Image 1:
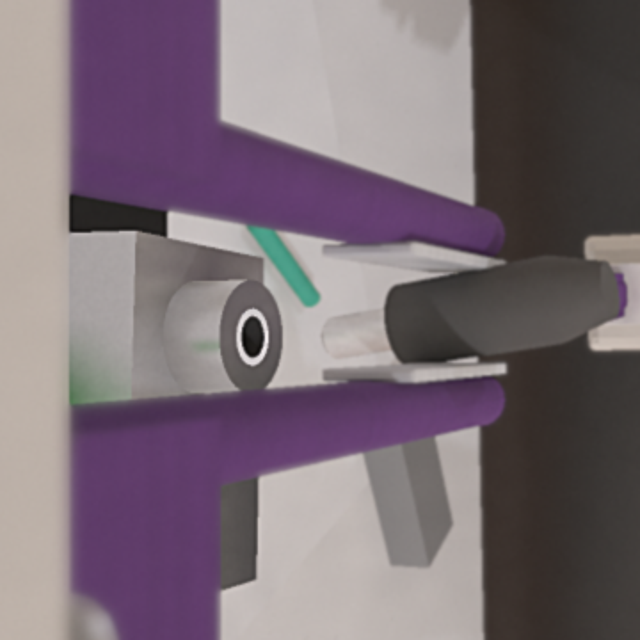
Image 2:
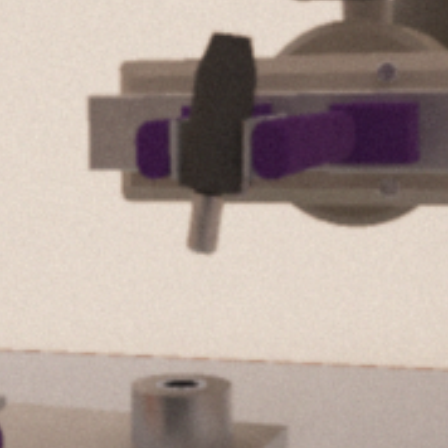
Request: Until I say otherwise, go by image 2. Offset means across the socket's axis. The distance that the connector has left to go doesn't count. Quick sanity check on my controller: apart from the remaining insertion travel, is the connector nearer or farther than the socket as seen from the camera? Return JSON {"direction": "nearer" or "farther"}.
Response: {"direction": "farther"}
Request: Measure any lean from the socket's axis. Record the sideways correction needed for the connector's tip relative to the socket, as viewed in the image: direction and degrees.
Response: Right, 9°
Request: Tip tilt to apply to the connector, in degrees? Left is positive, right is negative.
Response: -9°
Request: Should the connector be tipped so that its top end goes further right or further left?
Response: left
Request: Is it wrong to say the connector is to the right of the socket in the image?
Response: No
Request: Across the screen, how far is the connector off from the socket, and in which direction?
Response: 3.7 mm to the right
